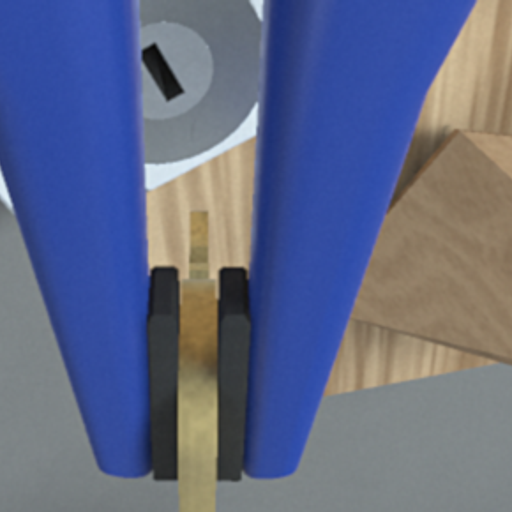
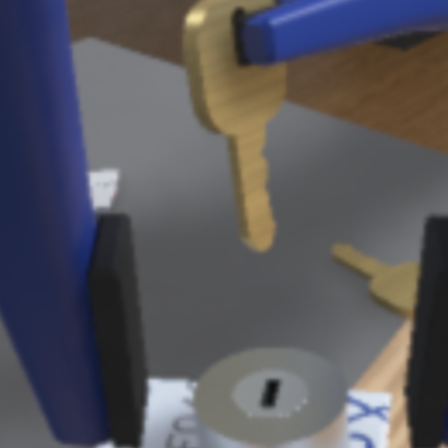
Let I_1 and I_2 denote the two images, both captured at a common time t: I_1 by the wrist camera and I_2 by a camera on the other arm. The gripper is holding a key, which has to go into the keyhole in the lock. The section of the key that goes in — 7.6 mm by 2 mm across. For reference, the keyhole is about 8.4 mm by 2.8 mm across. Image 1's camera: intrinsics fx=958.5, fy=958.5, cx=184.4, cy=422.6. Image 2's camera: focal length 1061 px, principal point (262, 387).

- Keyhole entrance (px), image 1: (161, 72)
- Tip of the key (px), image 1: (199, 220)
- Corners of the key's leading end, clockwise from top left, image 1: (190, 211), (208, 211), (208, 229), (190, 229)
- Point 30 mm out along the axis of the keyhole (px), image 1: (198, 220)
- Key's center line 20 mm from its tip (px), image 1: (198, 337)
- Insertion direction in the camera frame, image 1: [-0.15, -0.77, 0.62]
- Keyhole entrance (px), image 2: (270, 393)
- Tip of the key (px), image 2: (262, 248)
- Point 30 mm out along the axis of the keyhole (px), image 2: (261, 249)
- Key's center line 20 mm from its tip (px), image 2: (245, 126)
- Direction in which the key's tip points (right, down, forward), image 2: [0.12, 0.88, 0.46]
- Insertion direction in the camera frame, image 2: [0.06, 0.78, 0.62]
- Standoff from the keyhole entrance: 30.2 mm
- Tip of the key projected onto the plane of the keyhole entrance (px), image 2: (271, 392)
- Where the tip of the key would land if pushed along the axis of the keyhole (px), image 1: (161, 71)
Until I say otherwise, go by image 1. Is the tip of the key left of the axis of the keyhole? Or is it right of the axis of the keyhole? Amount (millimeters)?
0.0 mm
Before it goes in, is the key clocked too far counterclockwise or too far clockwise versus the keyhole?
clockwise
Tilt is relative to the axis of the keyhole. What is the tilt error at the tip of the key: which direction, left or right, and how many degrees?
Right, 8°
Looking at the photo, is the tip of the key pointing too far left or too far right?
It's pointing too far right.
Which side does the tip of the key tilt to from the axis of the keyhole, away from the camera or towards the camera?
Away
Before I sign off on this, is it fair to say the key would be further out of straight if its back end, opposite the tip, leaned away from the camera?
No
